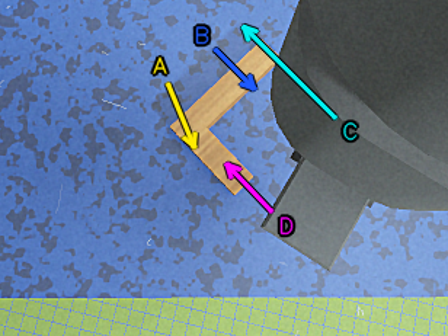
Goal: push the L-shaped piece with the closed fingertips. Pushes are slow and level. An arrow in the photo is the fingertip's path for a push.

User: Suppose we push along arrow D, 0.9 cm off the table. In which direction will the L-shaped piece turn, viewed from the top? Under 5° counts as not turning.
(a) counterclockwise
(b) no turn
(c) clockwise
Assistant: c
